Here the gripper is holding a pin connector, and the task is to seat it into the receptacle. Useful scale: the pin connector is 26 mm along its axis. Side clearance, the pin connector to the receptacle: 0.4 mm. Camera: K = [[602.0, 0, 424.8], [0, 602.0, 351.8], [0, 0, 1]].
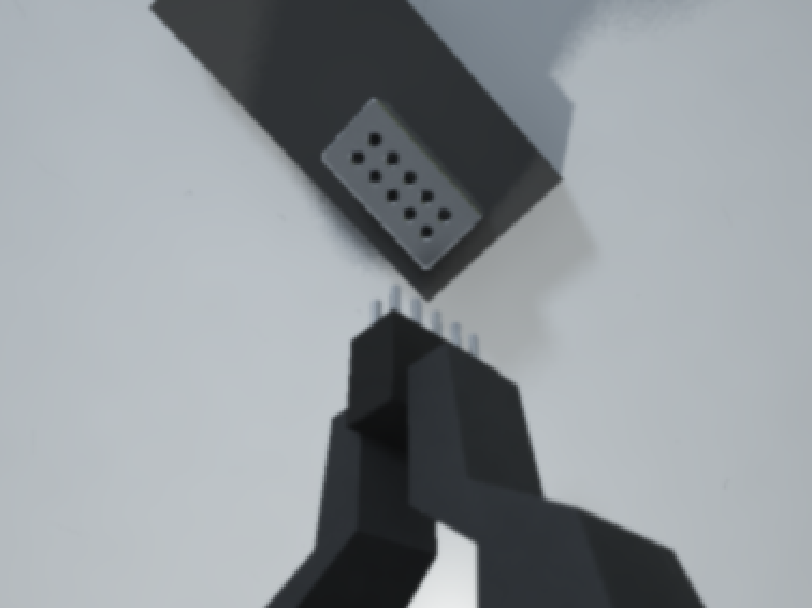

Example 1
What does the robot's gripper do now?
Swing the pin connector's tail end 9 degrees left and 33 degrees up in the image, pivoting on its leading end. Shift the pin connector 7.9 mm left and 23.3 mm up in the image. Then guide it straight in.
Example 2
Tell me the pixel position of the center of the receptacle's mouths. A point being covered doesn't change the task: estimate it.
(400, 186)
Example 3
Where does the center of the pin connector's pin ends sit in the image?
(426, 320)
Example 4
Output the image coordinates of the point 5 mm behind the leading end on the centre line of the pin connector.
(427, 341)
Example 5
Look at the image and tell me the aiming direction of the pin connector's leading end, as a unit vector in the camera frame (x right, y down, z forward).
[-0.03, -0.79, 0.61]
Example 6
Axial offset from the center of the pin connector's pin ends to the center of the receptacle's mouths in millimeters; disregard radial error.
Unclear from nearly end-on: roughly 8 to 22 mm. A look from the side would settle it.
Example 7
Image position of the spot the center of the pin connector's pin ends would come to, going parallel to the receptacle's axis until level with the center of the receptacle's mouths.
(438, 300)
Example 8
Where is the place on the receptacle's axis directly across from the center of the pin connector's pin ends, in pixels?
(382, 192)
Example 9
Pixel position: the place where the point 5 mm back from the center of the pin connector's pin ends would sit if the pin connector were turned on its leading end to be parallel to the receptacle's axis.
(422, 328)
